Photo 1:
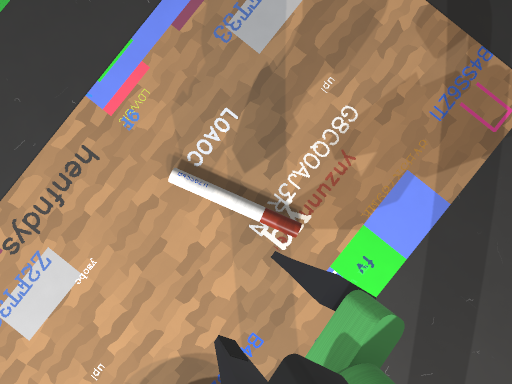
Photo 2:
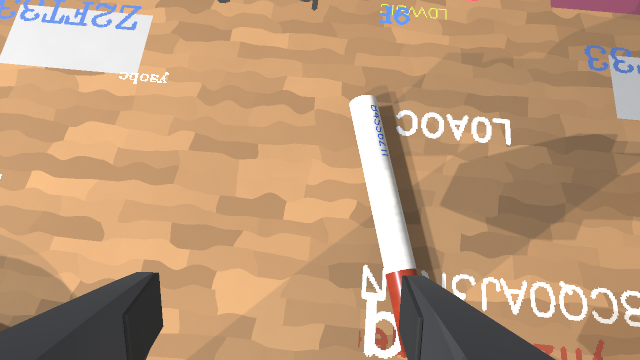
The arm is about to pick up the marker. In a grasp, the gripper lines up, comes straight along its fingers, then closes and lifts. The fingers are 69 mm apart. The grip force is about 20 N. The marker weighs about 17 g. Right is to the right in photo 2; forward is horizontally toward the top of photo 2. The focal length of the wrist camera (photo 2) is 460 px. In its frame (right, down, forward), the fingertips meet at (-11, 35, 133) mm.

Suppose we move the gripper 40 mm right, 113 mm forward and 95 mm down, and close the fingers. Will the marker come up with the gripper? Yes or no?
Yes

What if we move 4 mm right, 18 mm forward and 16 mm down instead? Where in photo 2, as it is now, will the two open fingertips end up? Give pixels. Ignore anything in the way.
(195, 249) and (400, 251)

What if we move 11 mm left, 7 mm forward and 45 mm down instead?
(171, 293) and (350, 295)

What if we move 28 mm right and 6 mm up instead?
(256, 297) and (503, 300)

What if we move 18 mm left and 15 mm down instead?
(119, 304) and (335, 307)

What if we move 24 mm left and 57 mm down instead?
(145, 314) and (316, 317)

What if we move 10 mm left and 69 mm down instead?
(188, 316) and (348, 318)

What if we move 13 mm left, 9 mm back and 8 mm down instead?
(124, 334) and (355, 337)
